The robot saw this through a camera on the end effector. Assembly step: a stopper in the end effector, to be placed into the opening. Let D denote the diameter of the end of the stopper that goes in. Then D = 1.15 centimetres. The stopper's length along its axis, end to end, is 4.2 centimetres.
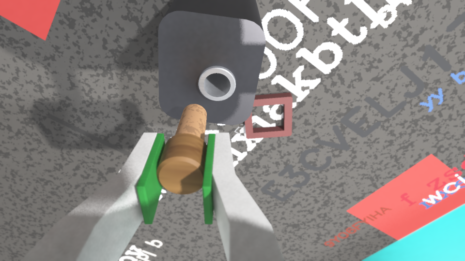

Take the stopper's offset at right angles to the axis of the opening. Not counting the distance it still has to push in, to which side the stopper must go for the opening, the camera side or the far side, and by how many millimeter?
To the camera side, 10.5 mm.
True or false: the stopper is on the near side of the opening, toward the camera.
False
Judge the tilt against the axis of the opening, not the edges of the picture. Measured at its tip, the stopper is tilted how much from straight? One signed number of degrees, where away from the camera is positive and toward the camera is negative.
+4.3°
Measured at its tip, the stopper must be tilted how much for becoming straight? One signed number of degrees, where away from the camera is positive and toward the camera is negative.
-4.3°
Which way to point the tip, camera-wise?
Toward the camera.
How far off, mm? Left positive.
8.0 mm
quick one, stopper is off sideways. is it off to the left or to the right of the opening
to the left
